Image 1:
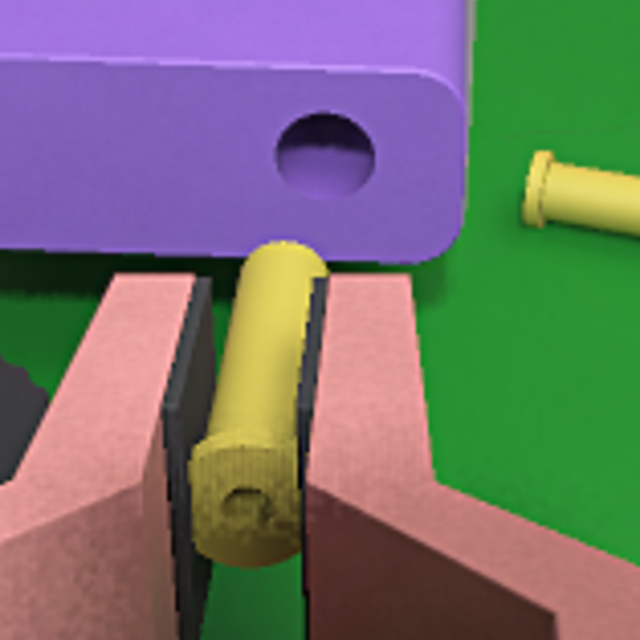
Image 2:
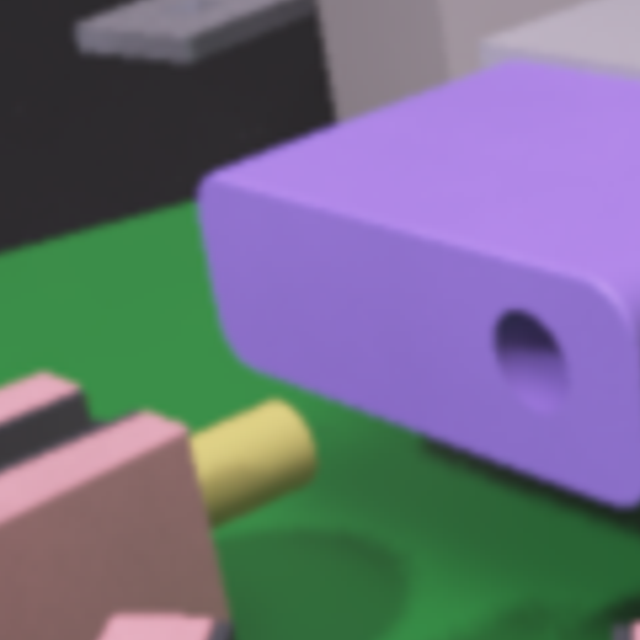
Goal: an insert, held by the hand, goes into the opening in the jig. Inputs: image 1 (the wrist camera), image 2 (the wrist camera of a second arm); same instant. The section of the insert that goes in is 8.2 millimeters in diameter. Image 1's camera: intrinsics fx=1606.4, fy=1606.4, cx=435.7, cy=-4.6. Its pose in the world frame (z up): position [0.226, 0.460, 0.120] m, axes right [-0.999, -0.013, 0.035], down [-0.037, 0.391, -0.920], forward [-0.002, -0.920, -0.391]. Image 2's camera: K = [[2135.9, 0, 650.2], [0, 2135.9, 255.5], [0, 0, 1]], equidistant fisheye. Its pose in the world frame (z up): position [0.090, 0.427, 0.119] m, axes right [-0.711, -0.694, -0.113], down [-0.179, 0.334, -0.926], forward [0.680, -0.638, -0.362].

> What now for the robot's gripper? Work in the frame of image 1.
Move the insert 2 mm right and 2 mm farther from the camera. Then slide it straight in.
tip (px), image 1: [284, 280]
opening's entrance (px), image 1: [325, 157]
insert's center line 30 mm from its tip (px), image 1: [249, 495]
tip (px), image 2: [288, 444]
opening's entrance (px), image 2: [530, 360]
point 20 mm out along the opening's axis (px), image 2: [371, 440]
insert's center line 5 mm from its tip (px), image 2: [243, 464]
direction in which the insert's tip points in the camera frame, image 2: [0.69, -0.31, 0.66]
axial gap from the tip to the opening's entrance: 28 mm
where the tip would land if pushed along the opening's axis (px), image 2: [516, 333]
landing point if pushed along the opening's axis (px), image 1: [310, 136]
